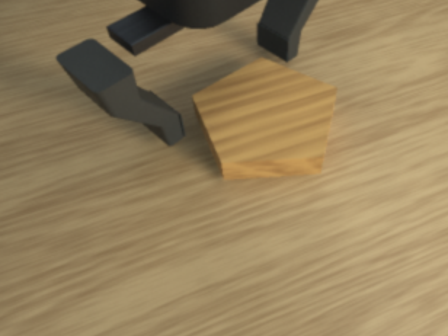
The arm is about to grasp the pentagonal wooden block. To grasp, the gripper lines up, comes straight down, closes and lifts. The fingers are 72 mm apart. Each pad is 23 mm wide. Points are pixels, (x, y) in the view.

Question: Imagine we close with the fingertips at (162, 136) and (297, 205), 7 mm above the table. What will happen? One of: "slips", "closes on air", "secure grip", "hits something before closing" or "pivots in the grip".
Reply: slips
